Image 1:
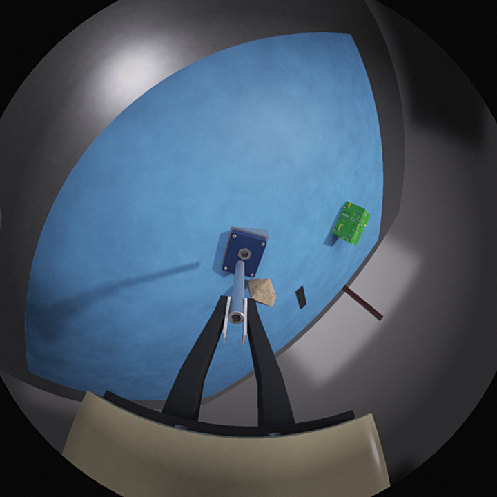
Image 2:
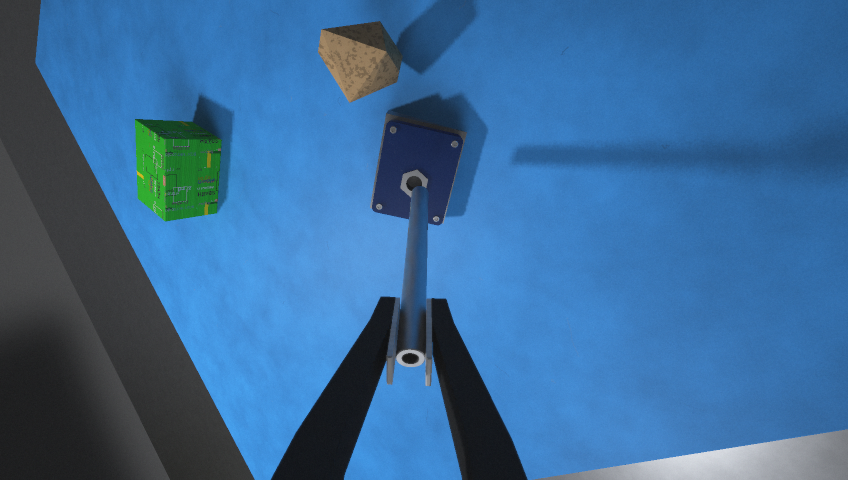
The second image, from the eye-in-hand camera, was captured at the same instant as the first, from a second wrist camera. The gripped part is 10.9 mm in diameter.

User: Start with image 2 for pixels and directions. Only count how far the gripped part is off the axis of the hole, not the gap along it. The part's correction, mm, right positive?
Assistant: -4.8 mm
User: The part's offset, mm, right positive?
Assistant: 4.8 mm
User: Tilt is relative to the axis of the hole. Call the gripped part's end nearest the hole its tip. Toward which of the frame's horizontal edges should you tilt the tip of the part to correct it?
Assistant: Toward the bottom edge
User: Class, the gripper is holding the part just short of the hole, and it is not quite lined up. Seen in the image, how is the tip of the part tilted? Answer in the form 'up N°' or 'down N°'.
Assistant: up 13°
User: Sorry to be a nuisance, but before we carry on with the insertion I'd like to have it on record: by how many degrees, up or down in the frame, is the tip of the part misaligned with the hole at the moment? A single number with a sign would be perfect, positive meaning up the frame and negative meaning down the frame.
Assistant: +13°
